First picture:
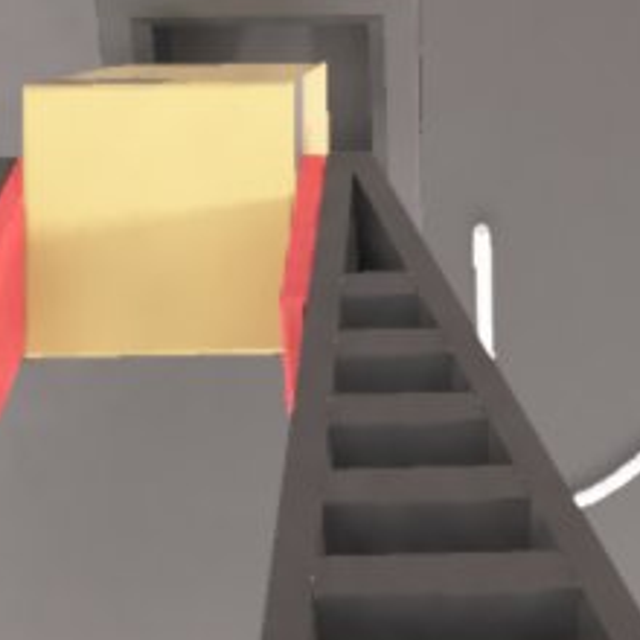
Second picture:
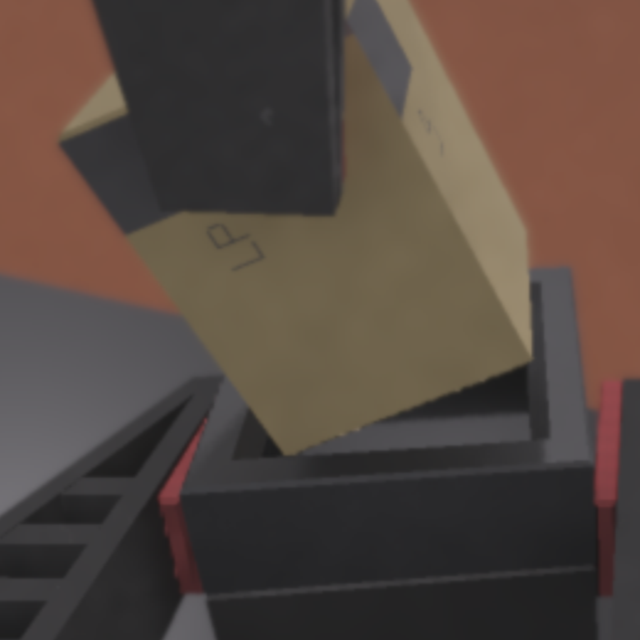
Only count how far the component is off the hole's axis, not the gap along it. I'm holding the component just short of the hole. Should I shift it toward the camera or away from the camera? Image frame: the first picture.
I should shift it toward the camera.

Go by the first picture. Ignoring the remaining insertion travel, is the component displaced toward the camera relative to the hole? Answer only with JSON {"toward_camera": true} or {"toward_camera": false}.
{"toward_camera": false}

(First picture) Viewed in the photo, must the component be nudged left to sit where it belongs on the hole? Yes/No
No

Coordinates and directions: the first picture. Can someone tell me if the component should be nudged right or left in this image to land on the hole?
It should be nudged right.

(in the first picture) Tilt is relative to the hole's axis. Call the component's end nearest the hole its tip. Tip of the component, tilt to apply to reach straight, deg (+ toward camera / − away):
21°

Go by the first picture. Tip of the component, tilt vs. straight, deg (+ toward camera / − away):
-21°

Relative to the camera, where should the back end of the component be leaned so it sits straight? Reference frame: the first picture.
Away from the camera

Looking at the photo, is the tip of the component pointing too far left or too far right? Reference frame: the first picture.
It's pointing too far right.

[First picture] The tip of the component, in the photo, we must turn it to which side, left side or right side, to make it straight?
left

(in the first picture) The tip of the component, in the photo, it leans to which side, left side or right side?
right
